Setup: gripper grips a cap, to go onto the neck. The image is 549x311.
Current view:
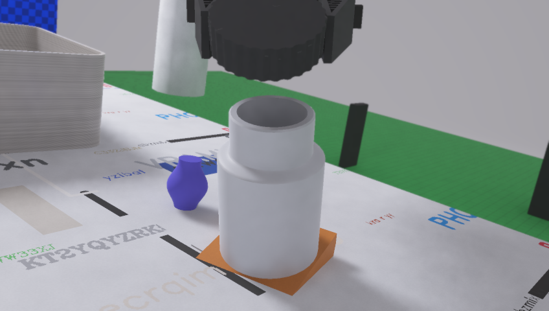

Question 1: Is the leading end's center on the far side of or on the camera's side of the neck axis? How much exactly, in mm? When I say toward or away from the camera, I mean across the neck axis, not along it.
camera's side, 9 mm

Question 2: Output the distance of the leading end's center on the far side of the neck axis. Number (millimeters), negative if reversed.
-9

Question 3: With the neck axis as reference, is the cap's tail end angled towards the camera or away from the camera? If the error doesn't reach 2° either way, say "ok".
towards

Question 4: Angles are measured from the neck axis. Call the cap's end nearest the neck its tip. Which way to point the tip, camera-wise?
Toward the camera.

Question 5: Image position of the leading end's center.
(267, 45)

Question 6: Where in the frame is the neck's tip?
(272, 111)

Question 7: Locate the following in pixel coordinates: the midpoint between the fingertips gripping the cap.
(266, 37)

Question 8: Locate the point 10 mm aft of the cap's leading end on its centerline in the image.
(267, 23)

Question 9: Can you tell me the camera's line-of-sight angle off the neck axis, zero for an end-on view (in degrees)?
65°

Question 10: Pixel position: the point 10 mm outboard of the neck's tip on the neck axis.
(272, 90)

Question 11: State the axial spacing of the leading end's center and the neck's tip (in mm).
32 mm

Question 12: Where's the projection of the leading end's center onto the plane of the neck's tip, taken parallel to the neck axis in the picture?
(265, 120)

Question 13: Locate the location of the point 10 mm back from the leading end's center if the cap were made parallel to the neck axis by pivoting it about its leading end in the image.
(267, 19)

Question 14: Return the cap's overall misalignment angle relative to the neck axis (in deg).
18°
